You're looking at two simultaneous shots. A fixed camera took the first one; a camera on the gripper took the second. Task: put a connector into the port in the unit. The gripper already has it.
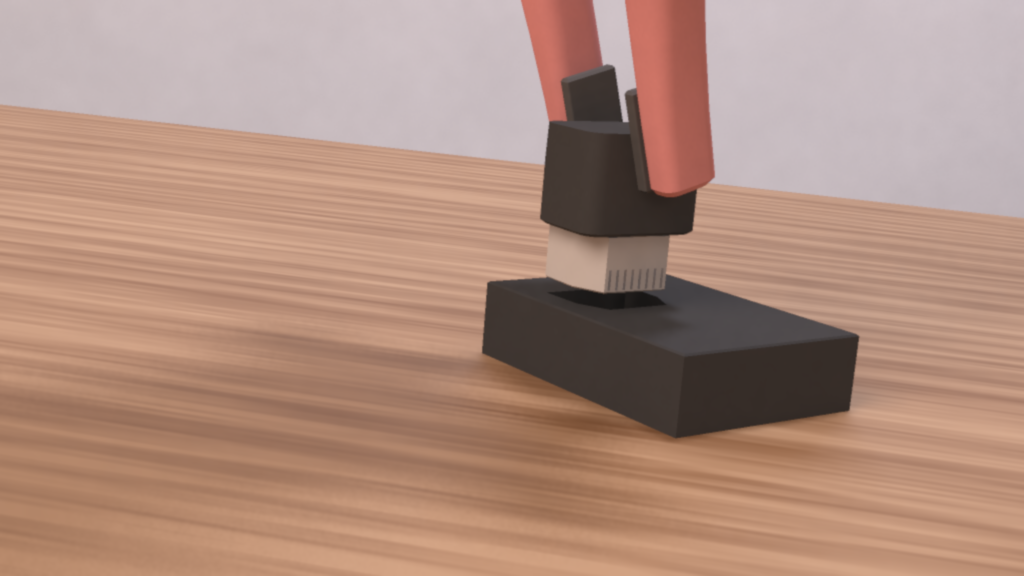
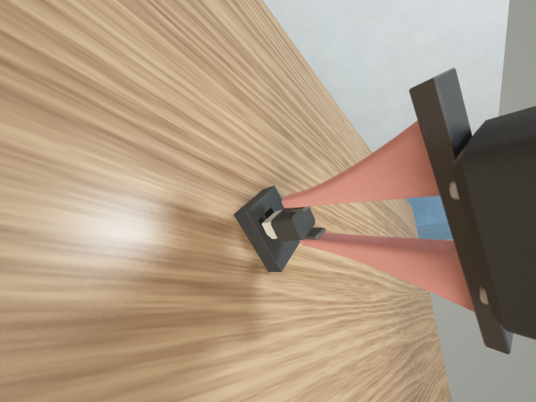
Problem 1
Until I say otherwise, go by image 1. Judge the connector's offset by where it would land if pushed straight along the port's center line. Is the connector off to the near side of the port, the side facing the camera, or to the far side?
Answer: near
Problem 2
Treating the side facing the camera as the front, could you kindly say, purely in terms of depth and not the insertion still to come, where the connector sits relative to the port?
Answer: In front of it
